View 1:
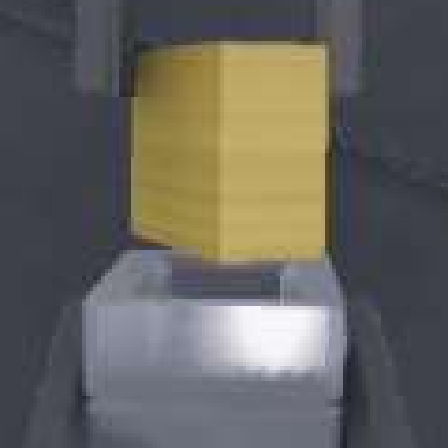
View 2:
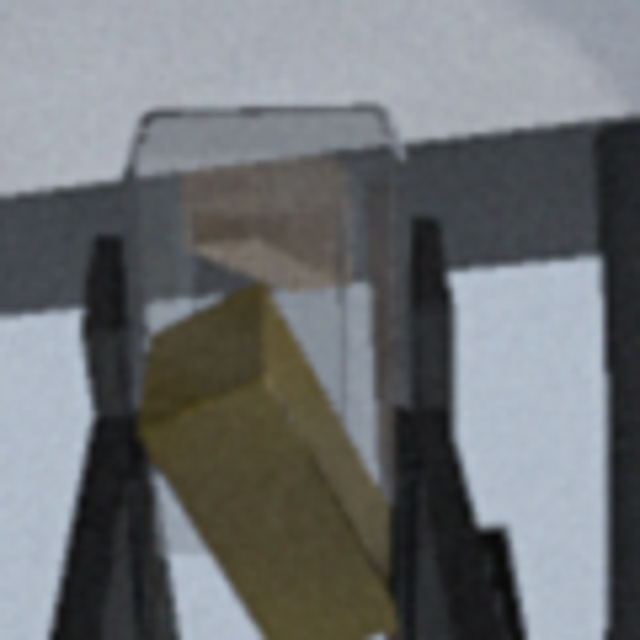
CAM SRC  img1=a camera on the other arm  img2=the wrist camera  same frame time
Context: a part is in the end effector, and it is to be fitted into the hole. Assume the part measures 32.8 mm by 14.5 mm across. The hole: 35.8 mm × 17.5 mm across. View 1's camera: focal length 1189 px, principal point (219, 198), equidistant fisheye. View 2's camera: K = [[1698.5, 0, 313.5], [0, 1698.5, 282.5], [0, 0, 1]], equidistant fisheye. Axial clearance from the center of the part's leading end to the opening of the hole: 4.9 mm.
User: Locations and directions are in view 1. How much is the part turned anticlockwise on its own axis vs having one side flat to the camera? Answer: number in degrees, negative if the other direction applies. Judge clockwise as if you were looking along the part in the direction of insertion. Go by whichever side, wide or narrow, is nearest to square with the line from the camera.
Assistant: 24
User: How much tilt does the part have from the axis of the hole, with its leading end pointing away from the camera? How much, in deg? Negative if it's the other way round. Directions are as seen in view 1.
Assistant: 0
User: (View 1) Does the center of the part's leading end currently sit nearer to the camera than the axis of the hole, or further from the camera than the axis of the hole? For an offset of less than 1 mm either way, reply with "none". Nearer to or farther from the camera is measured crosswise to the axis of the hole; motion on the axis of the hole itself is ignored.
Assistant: Nearer
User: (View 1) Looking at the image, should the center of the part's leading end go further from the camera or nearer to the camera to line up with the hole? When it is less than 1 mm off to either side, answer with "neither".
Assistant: Further
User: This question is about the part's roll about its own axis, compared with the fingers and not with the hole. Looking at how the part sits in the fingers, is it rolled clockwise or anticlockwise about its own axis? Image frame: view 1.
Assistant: Anticlockwise
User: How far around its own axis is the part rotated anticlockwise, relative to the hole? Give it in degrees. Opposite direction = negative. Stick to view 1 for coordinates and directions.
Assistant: 26
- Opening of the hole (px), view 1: (221, 274)
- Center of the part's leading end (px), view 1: (220, 245)
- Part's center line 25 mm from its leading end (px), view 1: (222, 63)
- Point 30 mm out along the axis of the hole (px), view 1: (223, 63)
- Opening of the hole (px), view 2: (270, 363)
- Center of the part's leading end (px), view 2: (272, 421)
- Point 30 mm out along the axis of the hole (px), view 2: (274, 478)
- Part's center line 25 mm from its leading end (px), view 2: (275, 523)
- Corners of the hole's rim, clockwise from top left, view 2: (190, 221), (343, 217), (345, 496), (202, 499)
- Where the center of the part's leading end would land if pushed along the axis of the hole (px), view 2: (272, 404)
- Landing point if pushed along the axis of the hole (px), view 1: (220, 280)
